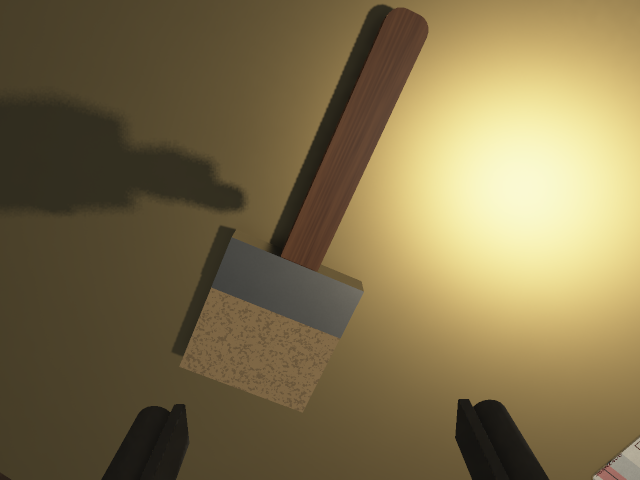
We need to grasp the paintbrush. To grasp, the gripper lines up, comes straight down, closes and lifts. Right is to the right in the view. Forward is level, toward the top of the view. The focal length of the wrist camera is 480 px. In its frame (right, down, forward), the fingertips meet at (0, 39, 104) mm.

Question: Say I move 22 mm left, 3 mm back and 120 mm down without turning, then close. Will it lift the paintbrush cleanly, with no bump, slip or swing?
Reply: Yes

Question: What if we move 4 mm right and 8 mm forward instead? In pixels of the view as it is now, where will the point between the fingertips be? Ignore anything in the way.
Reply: (338, 388)

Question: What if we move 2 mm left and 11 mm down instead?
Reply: (314, 389)
